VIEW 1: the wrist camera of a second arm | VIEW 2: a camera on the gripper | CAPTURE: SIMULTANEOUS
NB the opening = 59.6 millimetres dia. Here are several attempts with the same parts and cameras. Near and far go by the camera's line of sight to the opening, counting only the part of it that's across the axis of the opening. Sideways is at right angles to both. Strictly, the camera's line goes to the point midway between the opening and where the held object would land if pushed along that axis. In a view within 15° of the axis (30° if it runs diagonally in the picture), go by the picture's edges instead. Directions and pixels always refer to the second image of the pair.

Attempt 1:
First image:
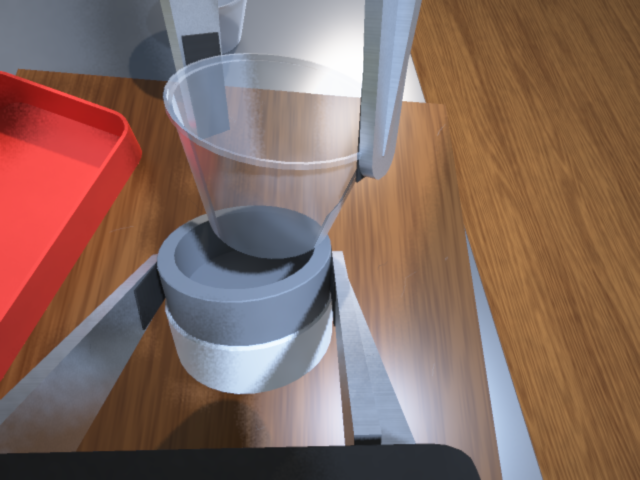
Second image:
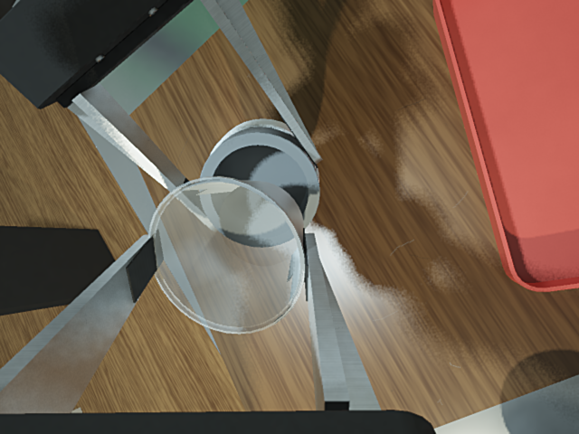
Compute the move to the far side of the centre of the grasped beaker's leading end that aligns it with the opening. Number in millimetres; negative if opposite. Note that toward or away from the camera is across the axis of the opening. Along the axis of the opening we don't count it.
-17.1
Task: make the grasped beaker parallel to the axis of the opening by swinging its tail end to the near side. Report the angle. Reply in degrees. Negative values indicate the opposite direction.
-2
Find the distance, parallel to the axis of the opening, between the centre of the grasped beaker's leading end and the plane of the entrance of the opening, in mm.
7.5 mm

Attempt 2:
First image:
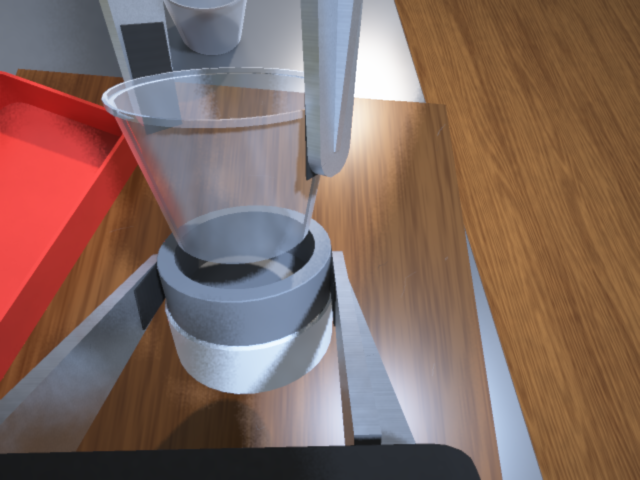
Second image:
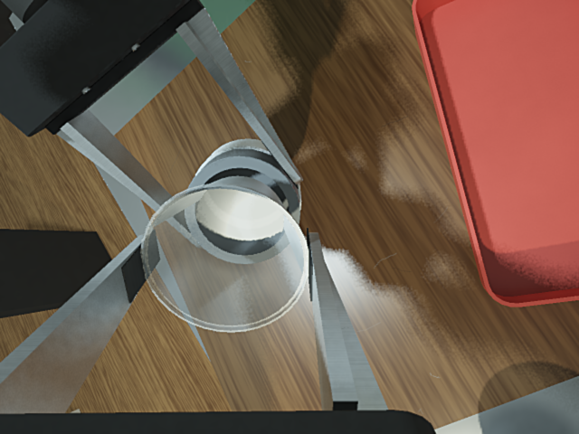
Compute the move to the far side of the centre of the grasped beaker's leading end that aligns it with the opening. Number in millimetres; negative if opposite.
0.0
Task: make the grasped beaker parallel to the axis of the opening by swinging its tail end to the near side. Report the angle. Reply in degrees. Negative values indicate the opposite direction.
0
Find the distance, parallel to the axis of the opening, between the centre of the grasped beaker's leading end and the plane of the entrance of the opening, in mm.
9.9 mm

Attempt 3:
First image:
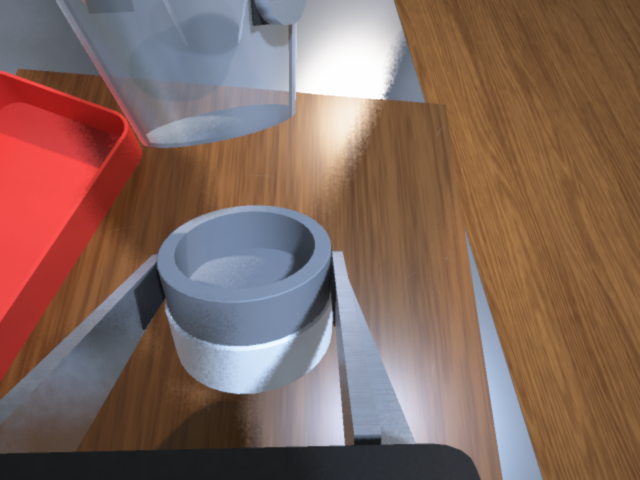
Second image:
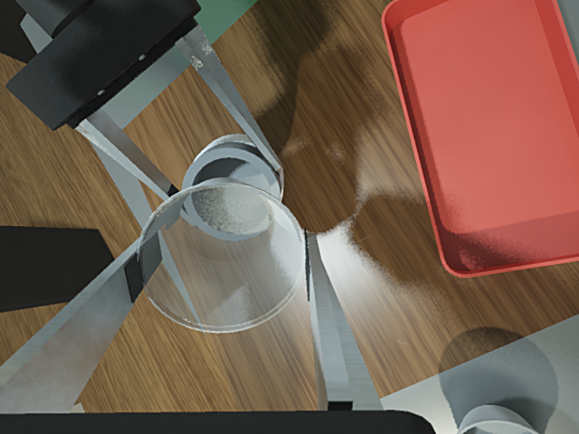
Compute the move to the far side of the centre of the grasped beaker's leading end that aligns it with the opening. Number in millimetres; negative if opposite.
+3.6
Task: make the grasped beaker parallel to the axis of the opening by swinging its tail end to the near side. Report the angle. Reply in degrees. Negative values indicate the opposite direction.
-6
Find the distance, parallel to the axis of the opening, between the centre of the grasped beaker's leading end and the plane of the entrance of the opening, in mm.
51.8 mm

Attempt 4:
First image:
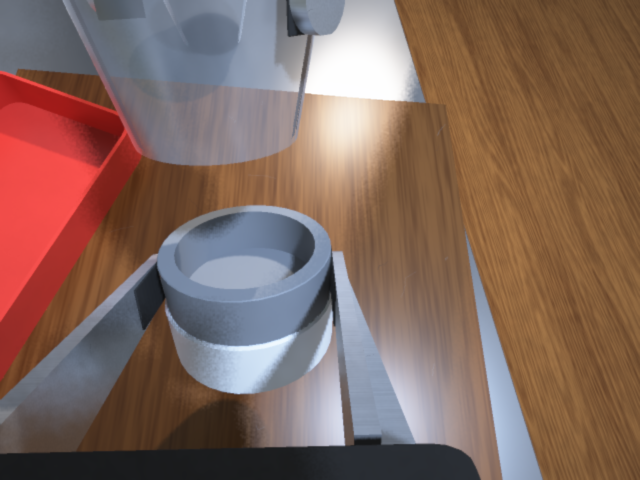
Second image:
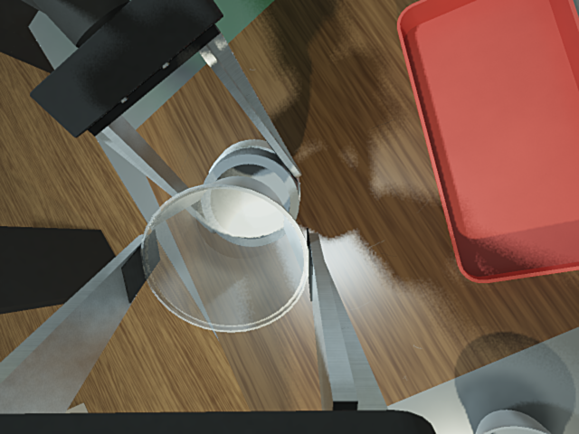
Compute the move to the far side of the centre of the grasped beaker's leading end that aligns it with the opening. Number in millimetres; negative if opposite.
+6.9
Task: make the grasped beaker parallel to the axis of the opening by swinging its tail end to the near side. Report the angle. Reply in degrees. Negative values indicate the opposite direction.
0
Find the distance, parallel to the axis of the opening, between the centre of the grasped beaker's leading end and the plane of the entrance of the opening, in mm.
50.0 mm
